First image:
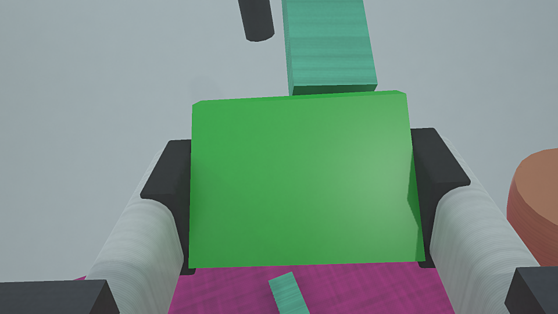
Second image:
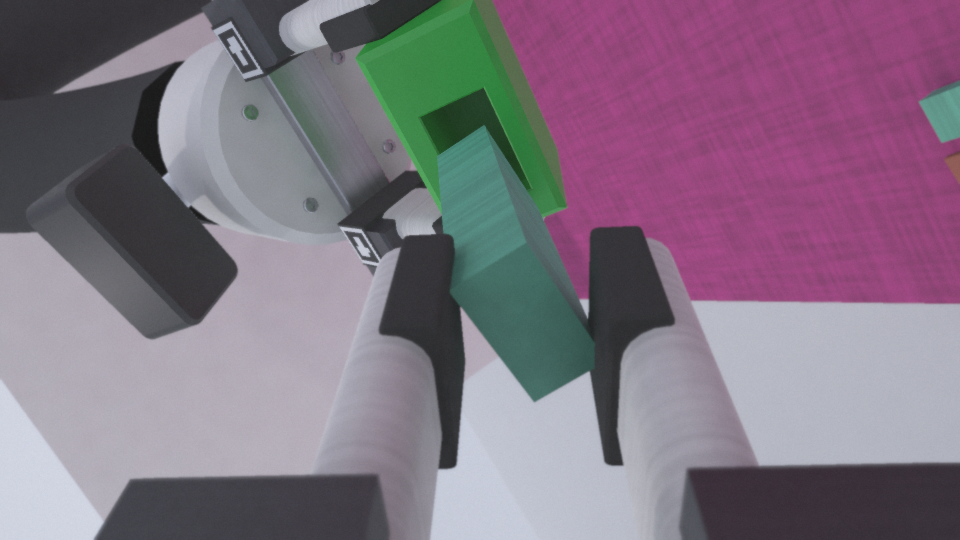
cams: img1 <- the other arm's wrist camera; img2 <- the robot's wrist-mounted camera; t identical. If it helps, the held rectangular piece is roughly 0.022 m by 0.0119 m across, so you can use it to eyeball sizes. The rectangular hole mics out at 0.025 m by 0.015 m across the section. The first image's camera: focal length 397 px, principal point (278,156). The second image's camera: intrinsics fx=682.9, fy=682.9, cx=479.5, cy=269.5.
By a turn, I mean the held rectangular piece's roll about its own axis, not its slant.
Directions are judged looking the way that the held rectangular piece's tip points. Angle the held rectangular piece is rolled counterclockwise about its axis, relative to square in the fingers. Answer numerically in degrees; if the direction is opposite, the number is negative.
29
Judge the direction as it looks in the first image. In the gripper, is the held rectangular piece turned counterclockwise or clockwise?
clockwise
